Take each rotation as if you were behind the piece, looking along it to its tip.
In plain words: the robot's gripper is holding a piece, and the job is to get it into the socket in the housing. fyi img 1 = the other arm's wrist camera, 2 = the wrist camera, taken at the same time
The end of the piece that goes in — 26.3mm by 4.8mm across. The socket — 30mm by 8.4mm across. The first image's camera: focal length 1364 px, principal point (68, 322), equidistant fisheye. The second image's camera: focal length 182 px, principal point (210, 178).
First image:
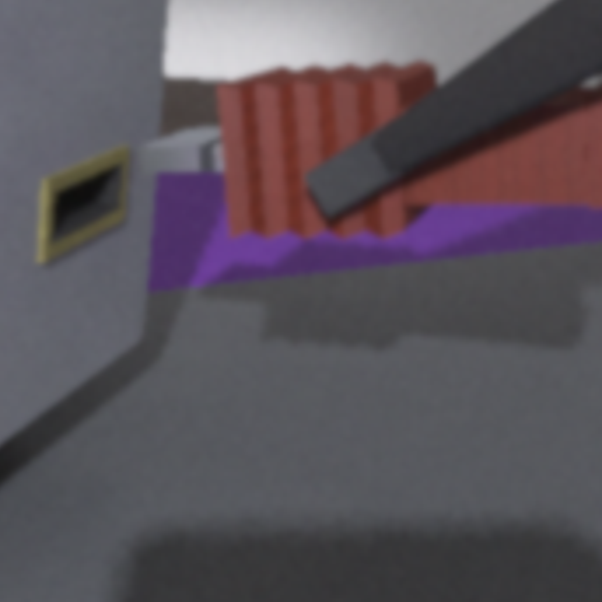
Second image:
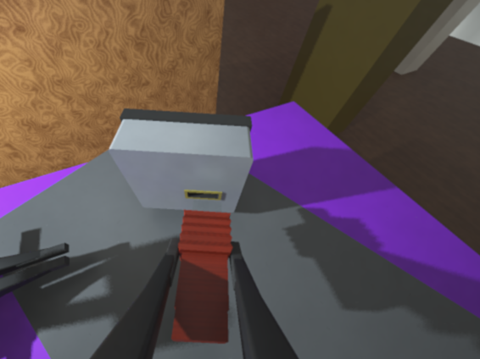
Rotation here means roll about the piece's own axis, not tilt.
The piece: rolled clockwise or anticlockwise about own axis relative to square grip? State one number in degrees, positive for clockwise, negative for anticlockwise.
1

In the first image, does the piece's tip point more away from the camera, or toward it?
Away
